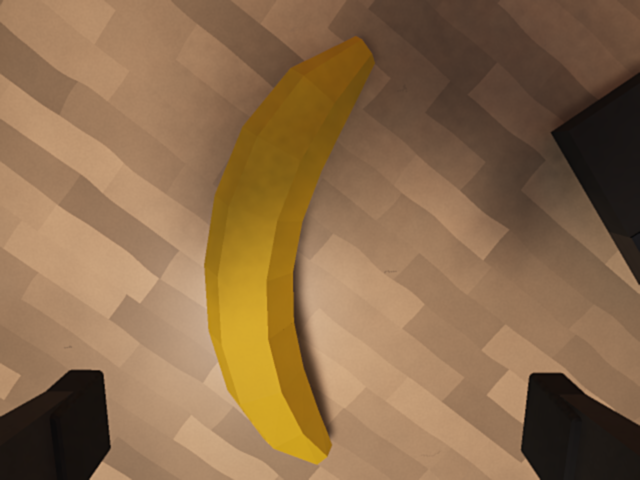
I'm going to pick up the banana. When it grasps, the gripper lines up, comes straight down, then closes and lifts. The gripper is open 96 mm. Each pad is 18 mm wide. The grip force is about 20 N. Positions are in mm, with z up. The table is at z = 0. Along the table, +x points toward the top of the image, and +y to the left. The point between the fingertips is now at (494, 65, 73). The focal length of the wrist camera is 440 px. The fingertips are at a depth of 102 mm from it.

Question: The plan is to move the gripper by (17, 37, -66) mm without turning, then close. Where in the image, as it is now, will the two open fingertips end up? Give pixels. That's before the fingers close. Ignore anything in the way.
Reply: (88, 264) and (347, 266)

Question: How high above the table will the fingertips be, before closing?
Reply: 7 mm

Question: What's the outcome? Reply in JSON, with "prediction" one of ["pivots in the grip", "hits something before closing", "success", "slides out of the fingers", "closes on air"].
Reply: {"prediction": "success"}
